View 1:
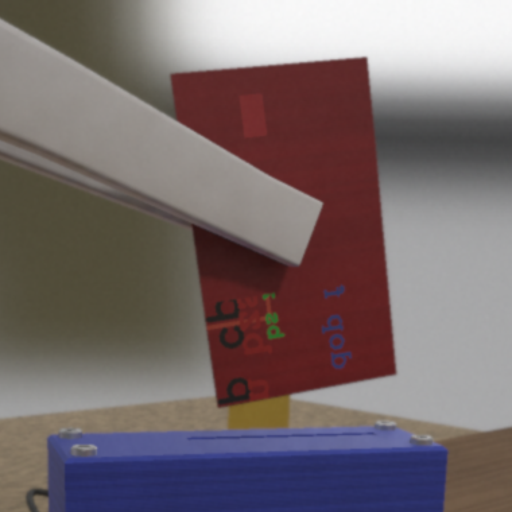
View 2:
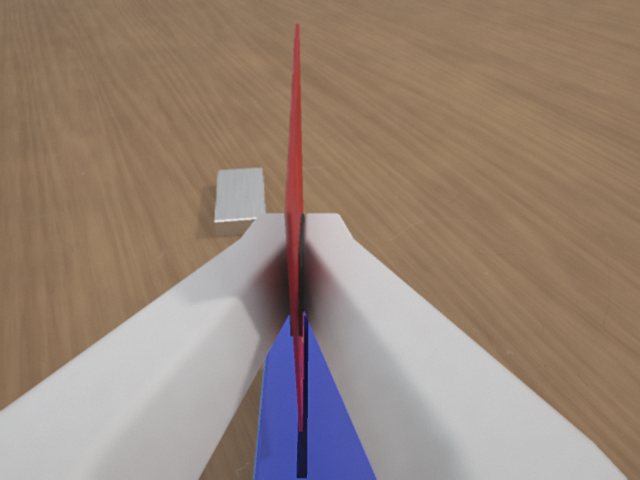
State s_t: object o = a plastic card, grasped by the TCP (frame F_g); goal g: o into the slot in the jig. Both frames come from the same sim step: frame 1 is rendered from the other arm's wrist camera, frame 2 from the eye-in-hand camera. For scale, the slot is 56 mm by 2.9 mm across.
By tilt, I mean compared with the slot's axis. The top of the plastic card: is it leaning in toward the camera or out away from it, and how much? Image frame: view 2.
In toward the camera, 9 degrees
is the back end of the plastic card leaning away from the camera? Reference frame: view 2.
no
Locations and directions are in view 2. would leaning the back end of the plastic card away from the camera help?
yes
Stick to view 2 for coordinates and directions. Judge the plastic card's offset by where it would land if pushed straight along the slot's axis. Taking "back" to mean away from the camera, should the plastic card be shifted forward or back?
forward
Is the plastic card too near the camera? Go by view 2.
No
